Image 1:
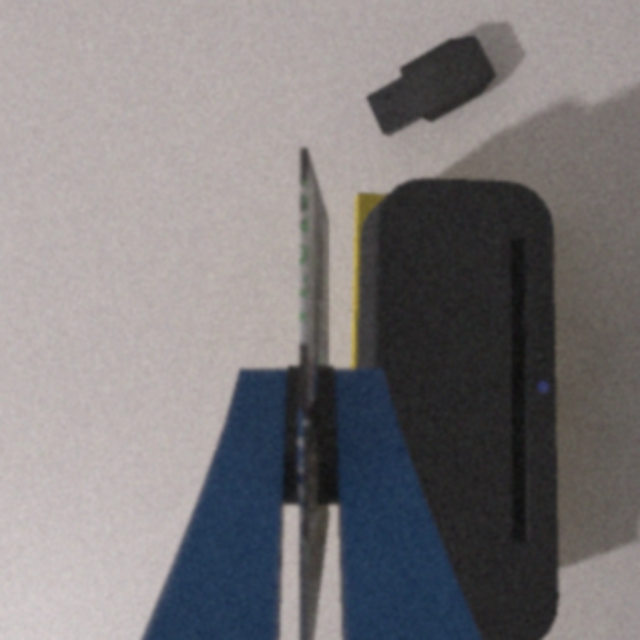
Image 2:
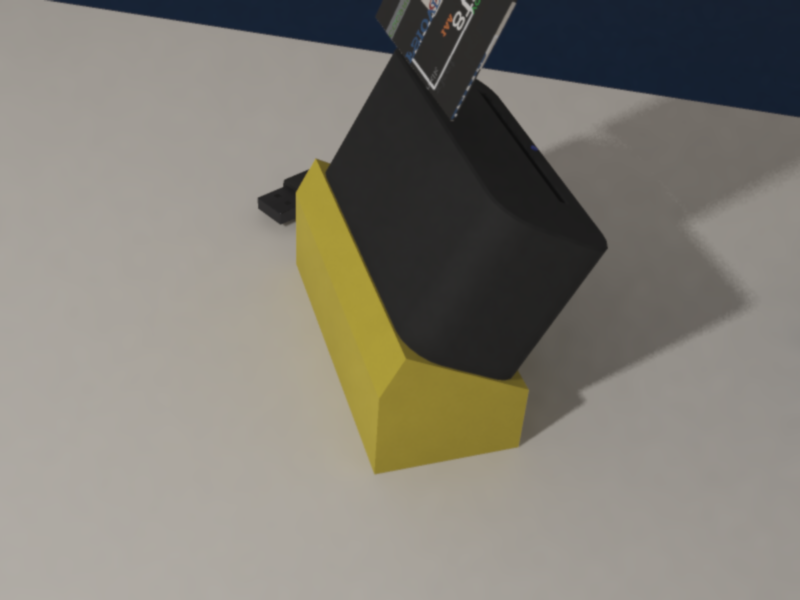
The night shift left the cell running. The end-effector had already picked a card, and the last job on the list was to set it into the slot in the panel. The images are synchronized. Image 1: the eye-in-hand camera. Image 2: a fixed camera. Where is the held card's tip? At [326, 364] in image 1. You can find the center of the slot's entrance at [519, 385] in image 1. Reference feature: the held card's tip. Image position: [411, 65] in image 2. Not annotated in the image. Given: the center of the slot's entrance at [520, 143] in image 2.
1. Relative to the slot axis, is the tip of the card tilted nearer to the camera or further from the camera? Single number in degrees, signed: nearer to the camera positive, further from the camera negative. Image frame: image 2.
-1.9
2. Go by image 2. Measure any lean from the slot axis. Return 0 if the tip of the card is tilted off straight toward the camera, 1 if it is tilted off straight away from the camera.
1
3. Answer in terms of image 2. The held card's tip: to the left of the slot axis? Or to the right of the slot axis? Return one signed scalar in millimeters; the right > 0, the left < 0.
-33.0
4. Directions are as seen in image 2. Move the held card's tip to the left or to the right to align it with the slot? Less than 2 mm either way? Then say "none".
right
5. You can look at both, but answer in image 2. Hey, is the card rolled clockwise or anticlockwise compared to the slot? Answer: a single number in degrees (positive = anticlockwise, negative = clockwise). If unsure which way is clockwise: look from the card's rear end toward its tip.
1.8
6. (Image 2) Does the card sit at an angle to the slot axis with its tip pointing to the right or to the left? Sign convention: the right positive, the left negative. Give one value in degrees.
3.8
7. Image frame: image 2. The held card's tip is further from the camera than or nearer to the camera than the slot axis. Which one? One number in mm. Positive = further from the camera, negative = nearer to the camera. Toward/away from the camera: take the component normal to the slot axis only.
-17.3
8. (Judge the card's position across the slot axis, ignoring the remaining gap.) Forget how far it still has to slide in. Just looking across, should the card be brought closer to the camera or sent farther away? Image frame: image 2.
farther away
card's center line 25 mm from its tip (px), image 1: [322, 372]
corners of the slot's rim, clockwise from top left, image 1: [511, 238], [524, 238], [527, 542], [513, 541]
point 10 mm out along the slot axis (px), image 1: [531, 390]
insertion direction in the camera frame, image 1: [-0.03, 0.20, 0.98]
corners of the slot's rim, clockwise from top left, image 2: [478, 90], [486, 93], [568, 204], [560, 201]
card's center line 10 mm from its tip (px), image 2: [429, 27]
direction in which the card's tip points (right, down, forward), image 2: [-0.43, 0.78, 0.46]
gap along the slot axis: 6.6 mm
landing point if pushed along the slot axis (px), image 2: [397, 88]
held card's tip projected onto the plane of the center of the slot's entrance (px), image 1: [325, 362]
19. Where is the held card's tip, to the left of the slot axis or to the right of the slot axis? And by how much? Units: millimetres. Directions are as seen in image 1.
37.0 mm left
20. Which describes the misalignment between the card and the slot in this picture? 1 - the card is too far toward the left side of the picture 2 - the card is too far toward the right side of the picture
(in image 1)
1
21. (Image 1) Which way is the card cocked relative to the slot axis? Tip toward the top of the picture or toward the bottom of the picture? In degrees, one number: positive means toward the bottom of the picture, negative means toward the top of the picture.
0.6
